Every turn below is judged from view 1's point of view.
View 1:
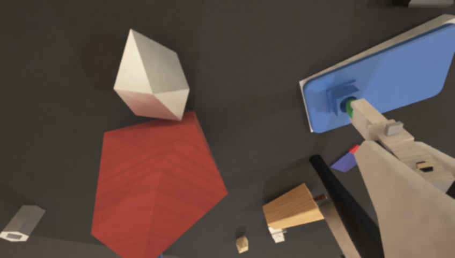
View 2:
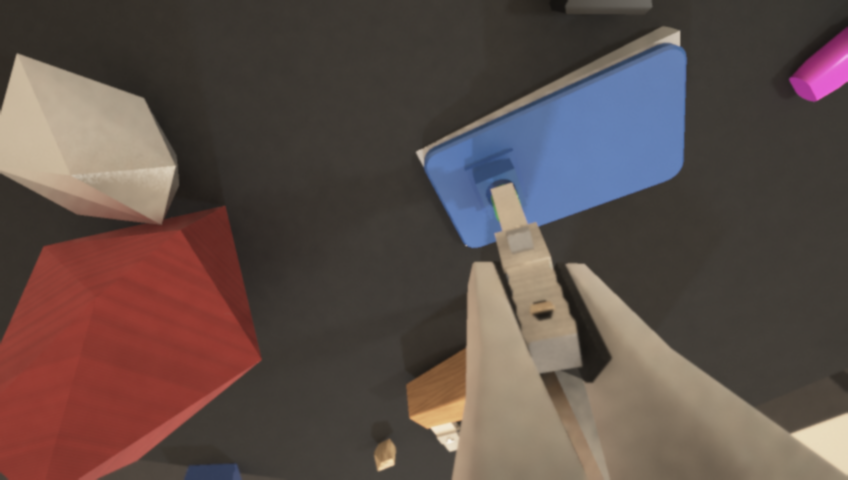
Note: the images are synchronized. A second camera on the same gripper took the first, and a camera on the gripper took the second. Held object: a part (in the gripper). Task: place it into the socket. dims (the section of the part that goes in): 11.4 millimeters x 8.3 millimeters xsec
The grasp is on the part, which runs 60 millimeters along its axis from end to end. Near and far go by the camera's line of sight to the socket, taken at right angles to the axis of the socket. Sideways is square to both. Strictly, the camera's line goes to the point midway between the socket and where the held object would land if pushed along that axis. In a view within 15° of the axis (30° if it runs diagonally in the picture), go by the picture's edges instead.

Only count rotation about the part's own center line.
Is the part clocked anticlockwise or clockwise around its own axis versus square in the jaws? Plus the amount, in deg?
anticlockwise, 24°
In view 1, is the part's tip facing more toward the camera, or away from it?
away
